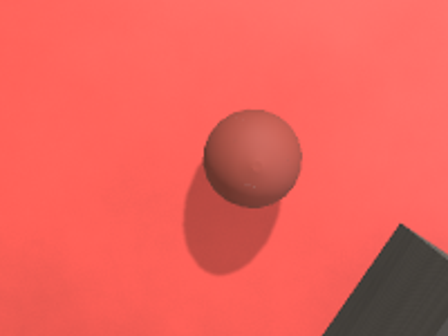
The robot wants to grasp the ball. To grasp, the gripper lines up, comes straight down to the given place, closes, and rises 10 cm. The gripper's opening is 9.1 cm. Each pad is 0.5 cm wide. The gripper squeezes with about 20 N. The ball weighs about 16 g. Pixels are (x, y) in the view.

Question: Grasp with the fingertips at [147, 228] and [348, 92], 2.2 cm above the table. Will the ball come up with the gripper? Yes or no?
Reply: Yes
